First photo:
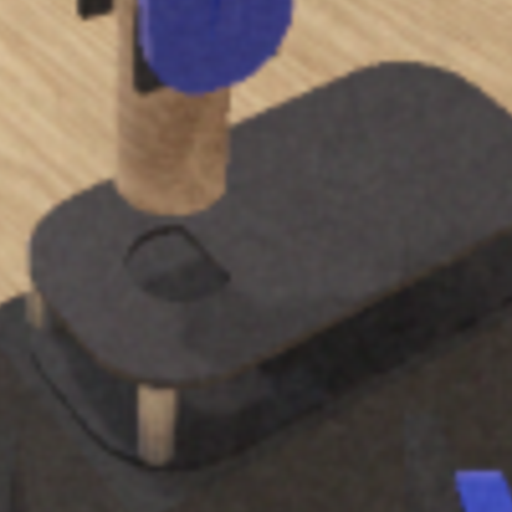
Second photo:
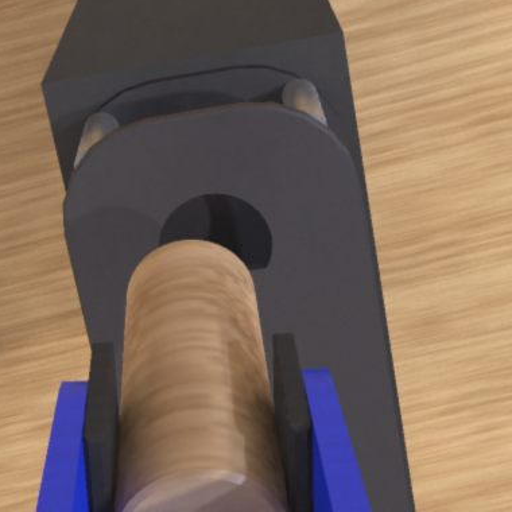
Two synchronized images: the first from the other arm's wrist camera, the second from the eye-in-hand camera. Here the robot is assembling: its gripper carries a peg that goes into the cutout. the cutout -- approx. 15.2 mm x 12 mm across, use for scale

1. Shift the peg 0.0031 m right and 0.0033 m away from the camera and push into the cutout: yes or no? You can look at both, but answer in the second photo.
No. Turn the peg 6° clockwise, as seen from its back end. Then make that move, and push it straight in.

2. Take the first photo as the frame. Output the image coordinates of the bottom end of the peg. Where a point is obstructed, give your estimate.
(170, 180)

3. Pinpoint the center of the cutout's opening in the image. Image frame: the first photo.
(180, 262)

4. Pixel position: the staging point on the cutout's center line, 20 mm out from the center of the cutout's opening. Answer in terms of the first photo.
(183, 153)

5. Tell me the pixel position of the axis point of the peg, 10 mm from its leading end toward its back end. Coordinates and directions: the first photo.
(172, 120)

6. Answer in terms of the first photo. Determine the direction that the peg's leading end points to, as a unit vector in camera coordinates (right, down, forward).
[-0.03, 0.85, 0.52]

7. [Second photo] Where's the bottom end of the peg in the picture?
(190, 295)

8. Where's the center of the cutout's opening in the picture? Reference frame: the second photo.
(215, 245)

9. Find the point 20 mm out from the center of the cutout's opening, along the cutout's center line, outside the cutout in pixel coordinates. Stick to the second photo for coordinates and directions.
(218, 324)

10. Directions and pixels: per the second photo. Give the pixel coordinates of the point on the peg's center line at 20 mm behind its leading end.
(196, 400)

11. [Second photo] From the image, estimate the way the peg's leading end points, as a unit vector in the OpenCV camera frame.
[-0.02, -0.29, 0.96]

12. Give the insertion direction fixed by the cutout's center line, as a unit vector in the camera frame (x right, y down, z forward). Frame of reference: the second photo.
[0.01, -0.27, 0.96]

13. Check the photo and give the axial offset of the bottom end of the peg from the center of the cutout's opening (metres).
0.0190

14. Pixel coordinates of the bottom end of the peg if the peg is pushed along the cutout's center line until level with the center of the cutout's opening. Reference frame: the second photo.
(191, 223)

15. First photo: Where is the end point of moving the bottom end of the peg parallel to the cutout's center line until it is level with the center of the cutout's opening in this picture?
(168, 284)
